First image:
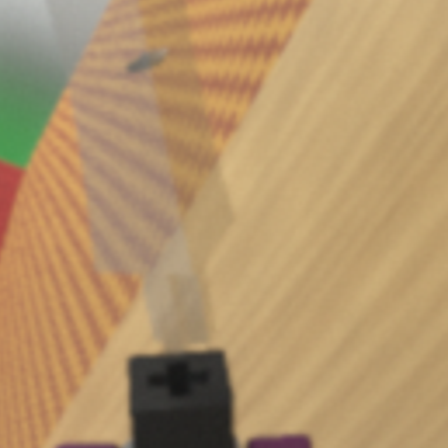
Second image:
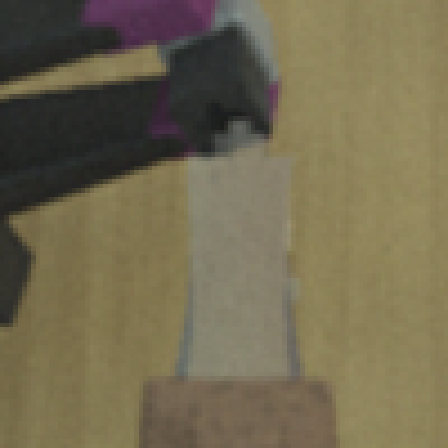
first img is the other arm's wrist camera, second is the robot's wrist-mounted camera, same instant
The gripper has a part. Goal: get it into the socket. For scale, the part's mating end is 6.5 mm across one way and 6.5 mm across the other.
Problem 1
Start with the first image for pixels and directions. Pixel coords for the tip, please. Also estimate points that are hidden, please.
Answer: (185, 337)
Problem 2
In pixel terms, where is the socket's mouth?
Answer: (178, 378)
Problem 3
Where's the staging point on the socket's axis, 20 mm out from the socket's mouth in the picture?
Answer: (170, 210)
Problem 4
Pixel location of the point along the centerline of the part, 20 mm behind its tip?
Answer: (152, 168)
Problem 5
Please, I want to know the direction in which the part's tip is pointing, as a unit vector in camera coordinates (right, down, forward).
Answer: [0.18, 0.94, 0.29]
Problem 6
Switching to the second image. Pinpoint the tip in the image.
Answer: (240, 139)
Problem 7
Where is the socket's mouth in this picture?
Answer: (220, 121)
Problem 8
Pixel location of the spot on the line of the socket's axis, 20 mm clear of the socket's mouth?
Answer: (225, 227)
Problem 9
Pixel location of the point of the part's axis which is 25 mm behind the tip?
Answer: (239, 261)
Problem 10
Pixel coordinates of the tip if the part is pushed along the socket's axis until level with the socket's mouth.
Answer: (238, 121)
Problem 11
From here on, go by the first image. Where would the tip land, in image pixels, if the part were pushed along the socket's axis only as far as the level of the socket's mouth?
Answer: (186, 367)
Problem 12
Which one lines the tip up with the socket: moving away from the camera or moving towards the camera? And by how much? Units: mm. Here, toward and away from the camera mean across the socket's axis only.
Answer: 2.3 mm towards
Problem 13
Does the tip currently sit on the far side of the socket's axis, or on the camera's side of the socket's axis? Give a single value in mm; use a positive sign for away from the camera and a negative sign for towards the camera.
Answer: 2.3
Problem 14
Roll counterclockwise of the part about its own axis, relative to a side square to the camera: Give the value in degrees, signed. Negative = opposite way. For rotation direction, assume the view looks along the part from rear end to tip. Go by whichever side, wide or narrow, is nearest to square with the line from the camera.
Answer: -27
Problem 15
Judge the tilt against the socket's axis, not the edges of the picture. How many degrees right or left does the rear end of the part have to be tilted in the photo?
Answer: 7° right.
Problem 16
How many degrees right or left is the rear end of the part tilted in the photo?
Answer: 7° left.
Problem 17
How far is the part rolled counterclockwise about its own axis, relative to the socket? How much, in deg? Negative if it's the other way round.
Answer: -25
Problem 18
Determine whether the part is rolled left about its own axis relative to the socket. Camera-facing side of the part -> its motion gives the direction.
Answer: Yes
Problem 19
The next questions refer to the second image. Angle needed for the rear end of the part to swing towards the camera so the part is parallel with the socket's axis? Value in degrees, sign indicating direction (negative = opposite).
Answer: -7
